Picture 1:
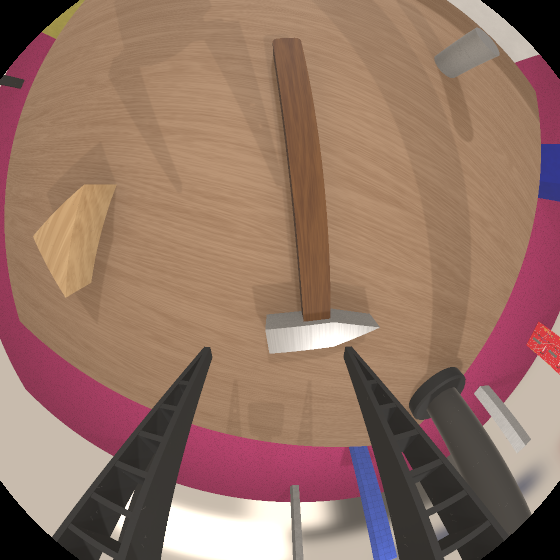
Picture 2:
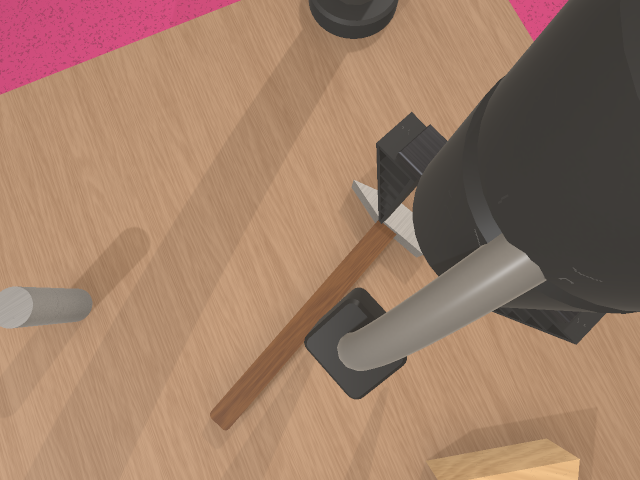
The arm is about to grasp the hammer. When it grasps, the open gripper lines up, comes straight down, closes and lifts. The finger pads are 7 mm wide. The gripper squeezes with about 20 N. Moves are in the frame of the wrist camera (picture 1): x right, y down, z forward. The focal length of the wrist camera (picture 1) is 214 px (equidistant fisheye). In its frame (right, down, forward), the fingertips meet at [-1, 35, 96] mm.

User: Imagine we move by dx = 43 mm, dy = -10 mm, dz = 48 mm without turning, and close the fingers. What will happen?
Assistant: The fingers miss it, and close on air.
